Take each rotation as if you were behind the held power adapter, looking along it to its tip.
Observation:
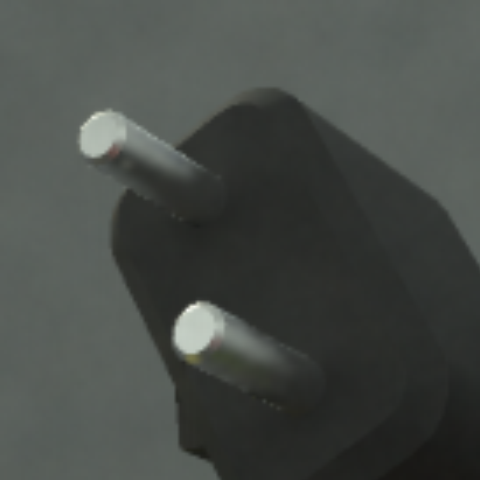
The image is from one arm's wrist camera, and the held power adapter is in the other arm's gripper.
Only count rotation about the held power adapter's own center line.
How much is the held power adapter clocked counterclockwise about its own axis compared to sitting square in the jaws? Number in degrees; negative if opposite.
-28.1
